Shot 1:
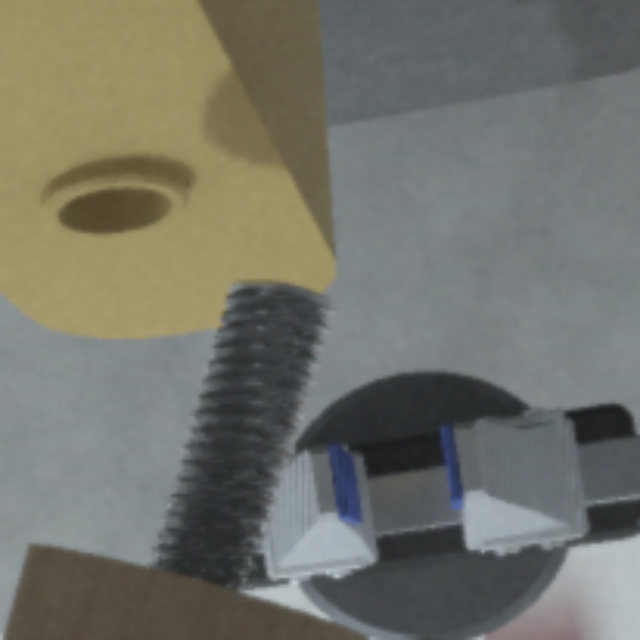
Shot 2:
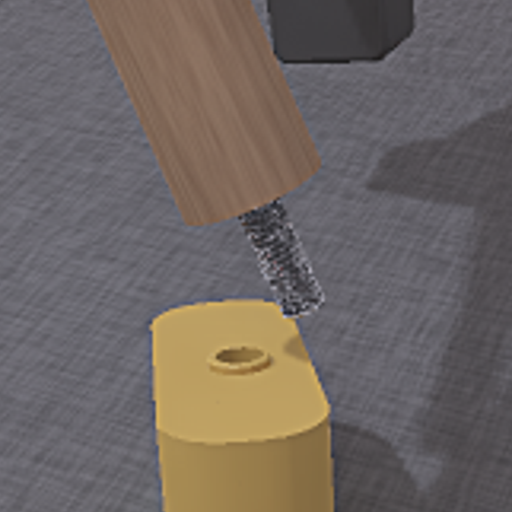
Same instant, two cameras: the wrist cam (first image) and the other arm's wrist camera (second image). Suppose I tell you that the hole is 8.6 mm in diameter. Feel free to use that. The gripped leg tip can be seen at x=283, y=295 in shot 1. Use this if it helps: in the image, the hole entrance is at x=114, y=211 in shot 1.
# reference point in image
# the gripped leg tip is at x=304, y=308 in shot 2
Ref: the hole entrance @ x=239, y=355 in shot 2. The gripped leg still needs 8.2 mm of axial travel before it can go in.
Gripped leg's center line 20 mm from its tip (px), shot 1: x=204, y=557
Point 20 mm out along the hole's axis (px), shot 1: x=124, y=464
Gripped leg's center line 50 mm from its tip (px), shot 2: x=185, y=38
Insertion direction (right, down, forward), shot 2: [0.08, 0.95, 0.29]
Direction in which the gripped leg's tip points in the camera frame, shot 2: [0.41, 0.87, 0.28]
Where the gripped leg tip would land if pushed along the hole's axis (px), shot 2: x=306, y=353
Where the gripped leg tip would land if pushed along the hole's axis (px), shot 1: x=277, y=190

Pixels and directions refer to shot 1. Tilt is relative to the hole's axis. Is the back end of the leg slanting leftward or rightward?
It slants leftward.

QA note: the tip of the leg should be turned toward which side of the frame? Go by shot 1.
Left

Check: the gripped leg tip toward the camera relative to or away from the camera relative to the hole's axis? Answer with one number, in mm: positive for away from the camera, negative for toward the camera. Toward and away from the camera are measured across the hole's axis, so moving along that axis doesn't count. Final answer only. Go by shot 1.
-0.3

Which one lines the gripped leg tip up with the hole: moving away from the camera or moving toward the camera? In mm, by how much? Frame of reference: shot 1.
Away, 0.3 mm

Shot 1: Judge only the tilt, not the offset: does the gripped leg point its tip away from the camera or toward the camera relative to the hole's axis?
Toward
